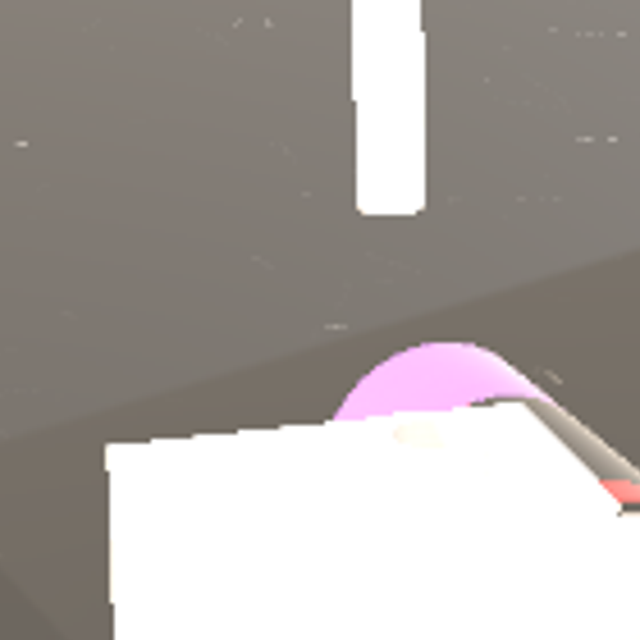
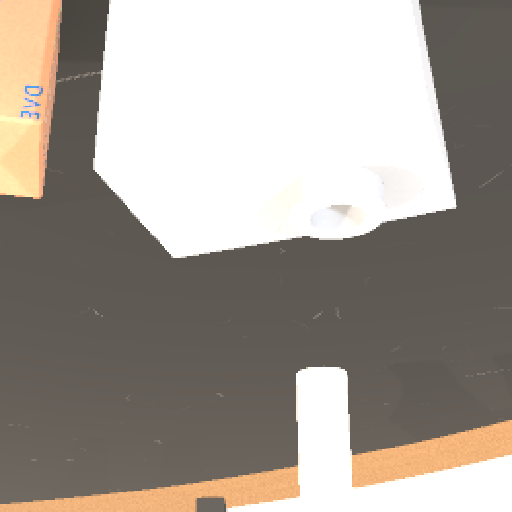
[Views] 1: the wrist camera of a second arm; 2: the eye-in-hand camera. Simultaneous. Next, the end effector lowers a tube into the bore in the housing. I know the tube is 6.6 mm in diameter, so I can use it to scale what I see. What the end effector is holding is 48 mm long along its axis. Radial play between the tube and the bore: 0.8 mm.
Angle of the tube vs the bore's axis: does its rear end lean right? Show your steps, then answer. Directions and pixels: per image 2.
Tip at x=321, y=374
10 mm back along its center line: x=324, y=448
If it were straight, that would be at x=328, y=448
The difference has a component of 3.8 px left
At about 7.93 px/mm, that's 3.8 / 7.93 = 0.5 mm
Its rear end leans asin(0.5 / 10) = 3° that way, so its tip points right
Final answer: no
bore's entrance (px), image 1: x=429, y=434
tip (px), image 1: x=392, y=204
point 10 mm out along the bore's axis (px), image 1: x=432, y=339
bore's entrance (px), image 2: x=338, y=218
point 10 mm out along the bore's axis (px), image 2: x=344, y=281
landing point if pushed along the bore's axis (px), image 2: x=308, y=218
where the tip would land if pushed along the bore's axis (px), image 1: x=388, y=432
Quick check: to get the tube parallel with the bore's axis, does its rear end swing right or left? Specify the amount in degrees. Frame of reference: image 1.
right, 3 degrees
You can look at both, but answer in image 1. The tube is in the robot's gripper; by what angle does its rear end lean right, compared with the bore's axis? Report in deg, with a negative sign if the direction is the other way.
-3
